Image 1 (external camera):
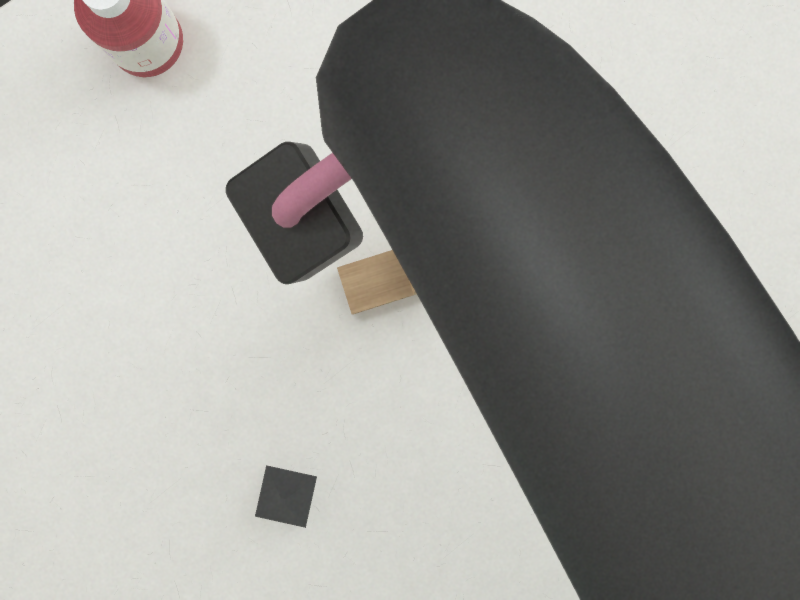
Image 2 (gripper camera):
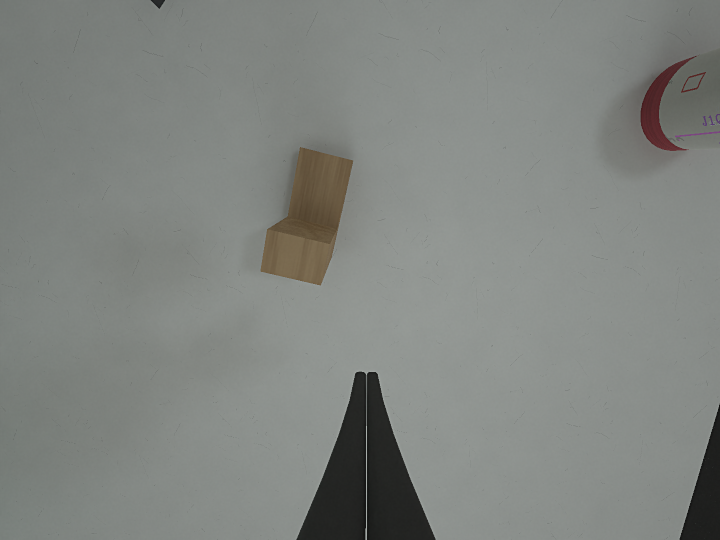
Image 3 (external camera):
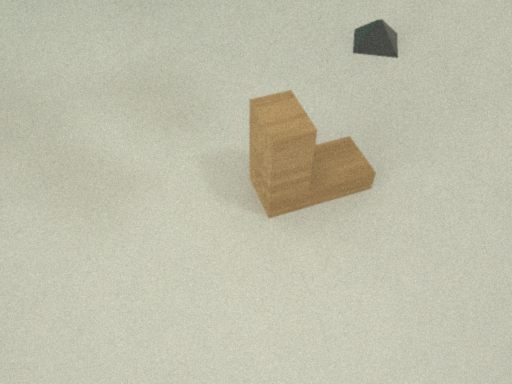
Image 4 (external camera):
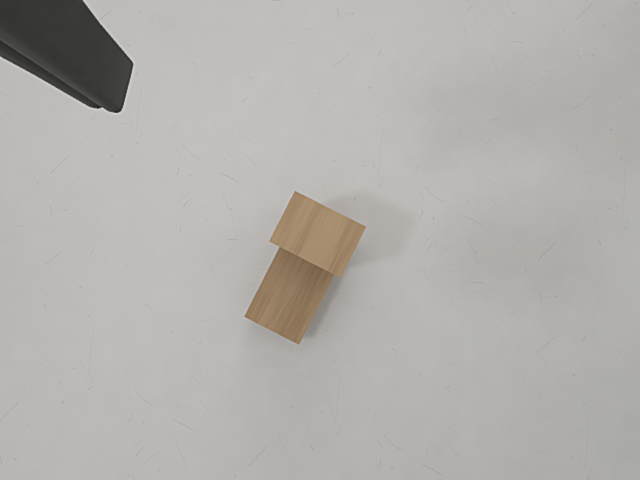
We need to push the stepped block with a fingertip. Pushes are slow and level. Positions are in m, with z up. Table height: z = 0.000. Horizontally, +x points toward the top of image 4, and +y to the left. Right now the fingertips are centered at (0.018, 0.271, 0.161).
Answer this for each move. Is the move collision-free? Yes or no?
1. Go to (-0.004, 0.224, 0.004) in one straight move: No
